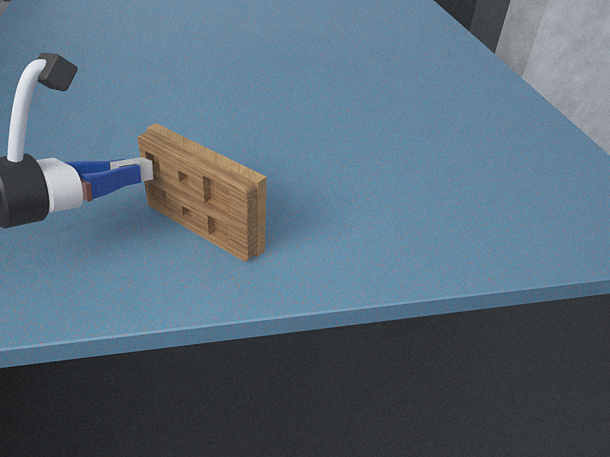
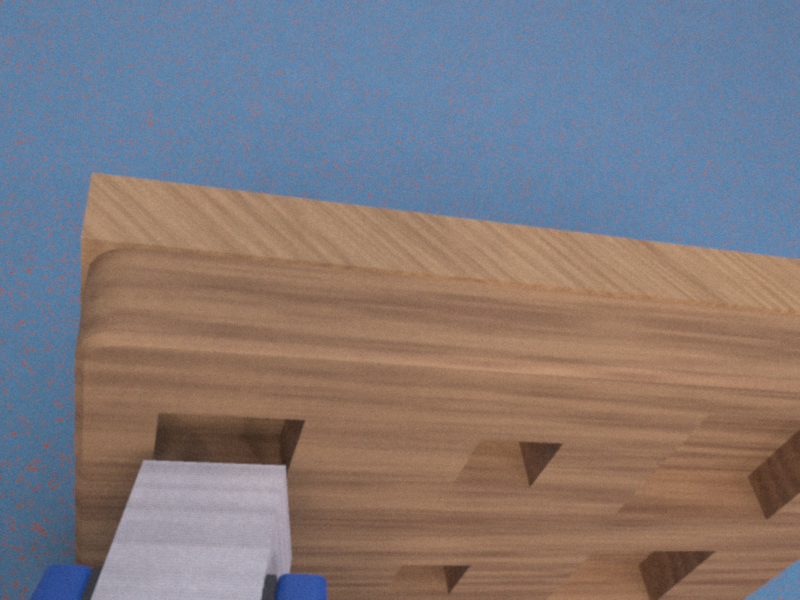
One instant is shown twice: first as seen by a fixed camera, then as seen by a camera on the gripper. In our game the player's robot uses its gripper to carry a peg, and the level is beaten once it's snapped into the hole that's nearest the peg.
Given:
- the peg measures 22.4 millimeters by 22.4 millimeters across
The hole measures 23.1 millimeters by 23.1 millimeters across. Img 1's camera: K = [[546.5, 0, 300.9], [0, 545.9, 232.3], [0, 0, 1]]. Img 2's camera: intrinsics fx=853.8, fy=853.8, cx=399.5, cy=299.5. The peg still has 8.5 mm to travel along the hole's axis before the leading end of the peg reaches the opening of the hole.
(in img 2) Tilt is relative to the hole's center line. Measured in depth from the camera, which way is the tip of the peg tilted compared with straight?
Away from the camera
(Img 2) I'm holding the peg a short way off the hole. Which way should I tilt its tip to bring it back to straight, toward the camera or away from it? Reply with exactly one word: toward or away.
toward
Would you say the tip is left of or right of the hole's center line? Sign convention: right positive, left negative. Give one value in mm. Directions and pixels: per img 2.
-0.5
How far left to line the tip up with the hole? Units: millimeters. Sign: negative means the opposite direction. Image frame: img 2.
-0.5
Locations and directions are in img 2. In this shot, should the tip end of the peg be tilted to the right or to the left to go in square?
It should be tilted to the left.
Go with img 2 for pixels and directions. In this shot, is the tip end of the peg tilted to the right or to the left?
It's tilted to the right.
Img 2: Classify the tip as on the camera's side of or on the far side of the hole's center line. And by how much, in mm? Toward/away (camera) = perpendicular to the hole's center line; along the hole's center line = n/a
3.8 mm to the far side
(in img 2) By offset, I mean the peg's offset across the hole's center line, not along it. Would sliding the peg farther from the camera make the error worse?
Yes
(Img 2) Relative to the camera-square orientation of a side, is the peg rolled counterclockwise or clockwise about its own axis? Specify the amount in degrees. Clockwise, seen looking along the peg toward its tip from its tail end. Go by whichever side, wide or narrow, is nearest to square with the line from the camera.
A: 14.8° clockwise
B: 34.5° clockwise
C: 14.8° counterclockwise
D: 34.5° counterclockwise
C
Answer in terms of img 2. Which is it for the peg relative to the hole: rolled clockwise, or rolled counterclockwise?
Counterclockwise
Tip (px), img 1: [147, 168]
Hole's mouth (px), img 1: [152, 162]
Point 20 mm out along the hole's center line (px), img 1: [139, 169]
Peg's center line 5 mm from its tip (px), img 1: [144, 168]
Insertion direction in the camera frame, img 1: [0.59, -0.50, 0.63]
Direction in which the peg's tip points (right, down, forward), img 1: [0.72, -0.23, 0.66]
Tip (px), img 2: [220, 511]
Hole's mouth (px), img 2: [224, 454]
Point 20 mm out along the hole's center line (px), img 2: [223, 568]
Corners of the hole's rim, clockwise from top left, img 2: [158, 412], [305, 420], [281, 490], [149, 486]
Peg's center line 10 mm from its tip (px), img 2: [208, 560]
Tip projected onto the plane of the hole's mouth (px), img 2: [221, 466]
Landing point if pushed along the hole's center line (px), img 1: [153, 165]
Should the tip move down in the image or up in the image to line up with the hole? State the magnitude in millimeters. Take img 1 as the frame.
2.9 mm up
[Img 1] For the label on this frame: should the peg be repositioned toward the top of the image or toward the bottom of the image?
Top
